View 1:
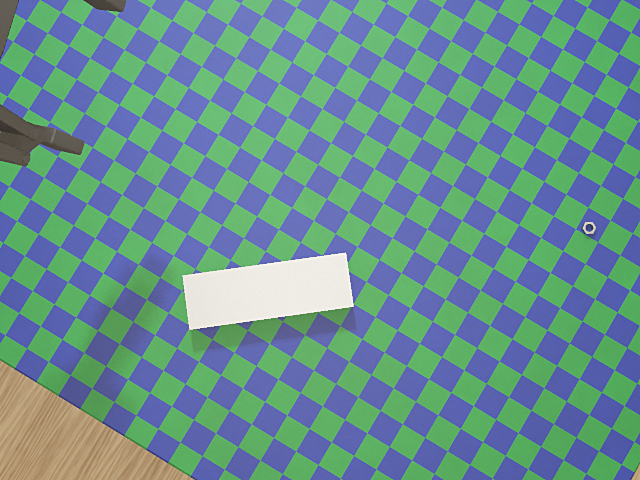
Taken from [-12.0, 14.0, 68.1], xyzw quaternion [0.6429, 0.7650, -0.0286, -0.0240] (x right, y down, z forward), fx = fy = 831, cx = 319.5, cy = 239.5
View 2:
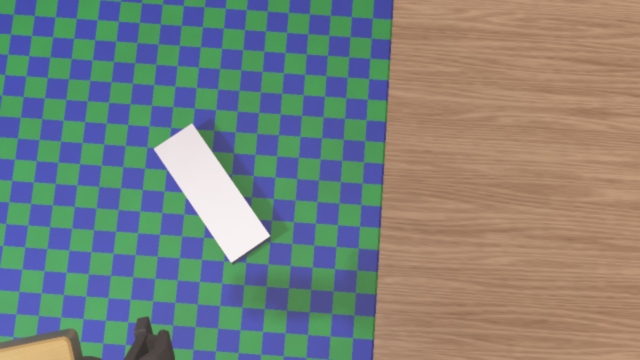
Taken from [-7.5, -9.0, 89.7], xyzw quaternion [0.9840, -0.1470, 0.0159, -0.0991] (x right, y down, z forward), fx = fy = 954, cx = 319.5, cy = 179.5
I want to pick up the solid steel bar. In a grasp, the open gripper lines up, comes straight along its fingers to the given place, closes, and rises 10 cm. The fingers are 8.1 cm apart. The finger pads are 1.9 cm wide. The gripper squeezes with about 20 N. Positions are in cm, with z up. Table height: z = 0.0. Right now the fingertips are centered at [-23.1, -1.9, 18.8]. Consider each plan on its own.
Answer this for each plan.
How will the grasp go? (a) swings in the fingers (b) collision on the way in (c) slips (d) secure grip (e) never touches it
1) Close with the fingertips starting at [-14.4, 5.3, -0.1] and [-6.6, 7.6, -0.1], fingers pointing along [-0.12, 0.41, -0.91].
b
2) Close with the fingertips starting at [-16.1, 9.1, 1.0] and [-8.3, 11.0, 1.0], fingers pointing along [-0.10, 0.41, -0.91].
d
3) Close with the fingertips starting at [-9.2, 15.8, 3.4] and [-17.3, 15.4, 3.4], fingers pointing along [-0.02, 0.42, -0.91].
e
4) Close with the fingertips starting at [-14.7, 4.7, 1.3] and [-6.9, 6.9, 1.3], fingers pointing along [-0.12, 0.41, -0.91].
a
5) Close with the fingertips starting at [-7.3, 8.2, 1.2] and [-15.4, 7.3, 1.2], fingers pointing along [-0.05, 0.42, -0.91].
a
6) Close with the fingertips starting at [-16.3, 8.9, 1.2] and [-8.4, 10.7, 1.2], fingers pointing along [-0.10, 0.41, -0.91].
d
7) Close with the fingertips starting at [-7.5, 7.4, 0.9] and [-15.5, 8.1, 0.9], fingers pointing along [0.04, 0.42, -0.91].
a
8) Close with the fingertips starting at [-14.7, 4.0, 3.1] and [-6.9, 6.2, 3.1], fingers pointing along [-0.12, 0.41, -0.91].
e
